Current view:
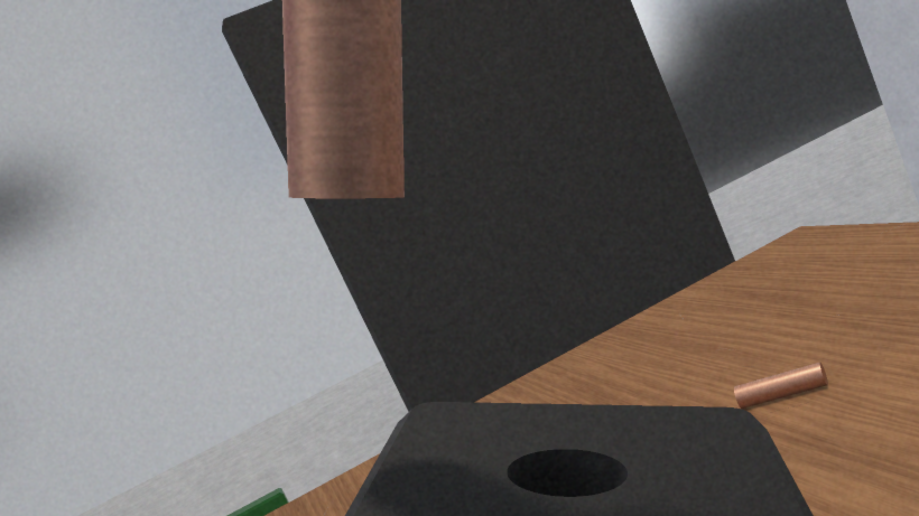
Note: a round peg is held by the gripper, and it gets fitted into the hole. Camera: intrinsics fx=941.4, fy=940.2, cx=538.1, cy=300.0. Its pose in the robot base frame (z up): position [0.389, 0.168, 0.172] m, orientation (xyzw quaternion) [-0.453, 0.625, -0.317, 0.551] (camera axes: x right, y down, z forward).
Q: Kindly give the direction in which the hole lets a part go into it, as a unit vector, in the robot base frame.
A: [0.00, 0.40, -0.91]
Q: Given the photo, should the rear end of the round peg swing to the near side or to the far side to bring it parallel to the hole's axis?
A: near side
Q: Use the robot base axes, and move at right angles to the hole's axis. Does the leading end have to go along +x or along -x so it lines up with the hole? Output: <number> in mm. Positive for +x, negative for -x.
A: -7.7
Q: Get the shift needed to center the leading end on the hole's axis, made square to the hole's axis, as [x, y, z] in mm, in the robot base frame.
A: [-7.7, -19.8, -8.8]
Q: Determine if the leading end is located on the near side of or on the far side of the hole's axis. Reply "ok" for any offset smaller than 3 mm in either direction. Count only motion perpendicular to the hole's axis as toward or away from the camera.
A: far side
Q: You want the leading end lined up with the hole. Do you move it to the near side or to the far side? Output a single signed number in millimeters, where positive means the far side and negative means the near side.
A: -10.0
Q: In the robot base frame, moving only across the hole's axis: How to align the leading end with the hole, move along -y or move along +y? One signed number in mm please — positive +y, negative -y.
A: -19.8
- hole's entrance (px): [567, 471]
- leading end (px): [347, 197]
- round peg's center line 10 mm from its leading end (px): [344, 92]
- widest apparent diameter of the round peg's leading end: 115 px
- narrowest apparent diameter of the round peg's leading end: 3 px
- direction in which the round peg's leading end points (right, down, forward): [0.00, 0.99, 0.13]
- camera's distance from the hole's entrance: 9.1 cm
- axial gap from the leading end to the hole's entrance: 25.2 mm
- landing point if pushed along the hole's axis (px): [357, 440]
